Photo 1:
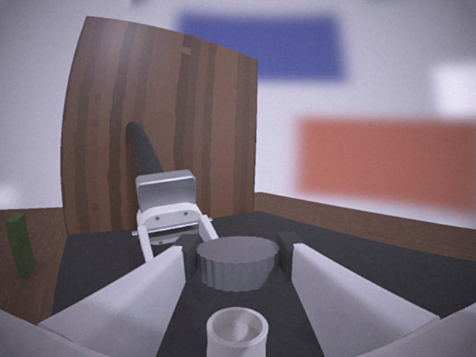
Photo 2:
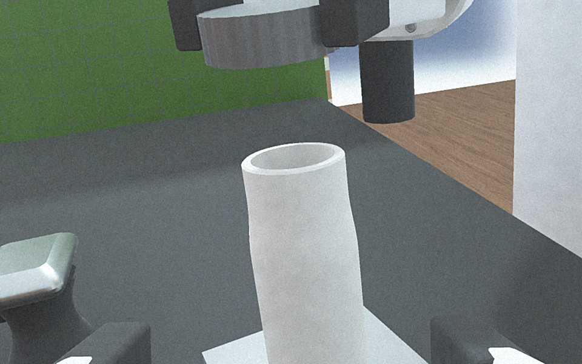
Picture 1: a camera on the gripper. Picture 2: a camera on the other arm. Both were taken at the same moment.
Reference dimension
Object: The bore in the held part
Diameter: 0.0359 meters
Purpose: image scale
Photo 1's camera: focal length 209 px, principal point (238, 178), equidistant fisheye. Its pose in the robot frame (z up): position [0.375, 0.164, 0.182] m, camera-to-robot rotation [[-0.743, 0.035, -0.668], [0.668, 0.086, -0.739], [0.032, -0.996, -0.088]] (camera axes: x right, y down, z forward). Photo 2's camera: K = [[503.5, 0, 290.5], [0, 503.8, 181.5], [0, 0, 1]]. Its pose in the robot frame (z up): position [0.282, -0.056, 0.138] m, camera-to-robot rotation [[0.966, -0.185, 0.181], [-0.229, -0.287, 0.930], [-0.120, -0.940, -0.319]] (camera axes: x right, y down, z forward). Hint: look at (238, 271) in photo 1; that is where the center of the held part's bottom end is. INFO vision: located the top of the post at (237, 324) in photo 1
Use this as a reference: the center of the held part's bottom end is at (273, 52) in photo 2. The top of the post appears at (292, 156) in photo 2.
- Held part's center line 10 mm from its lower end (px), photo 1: (238, 253)
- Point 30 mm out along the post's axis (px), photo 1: (239, 282)
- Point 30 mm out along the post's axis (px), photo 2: (281, 62)
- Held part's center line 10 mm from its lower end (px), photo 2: (268, 17)
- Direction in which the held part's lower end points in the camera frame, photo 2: [0.12, 0.90, 0.41]
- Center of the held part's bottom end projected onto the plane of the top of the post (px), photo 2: (286, 160)
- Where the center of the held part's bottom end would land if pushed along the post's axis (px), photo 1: (236, 319)

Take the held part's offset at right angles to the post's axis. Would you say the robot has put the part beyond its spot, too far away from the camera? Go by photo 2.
No

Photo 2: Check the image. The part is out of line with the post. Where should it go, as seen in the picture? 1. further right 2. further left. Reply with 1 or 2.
1

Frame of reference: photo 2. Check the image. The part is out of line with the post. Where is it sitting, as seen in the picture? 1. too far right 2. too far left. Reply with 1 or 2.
2

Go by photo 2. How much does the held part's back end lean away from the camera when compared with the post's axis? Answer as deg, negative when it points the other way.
-6

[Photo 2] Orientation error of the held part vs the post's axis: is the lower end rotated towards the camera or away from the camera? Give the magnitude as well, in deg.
6° away
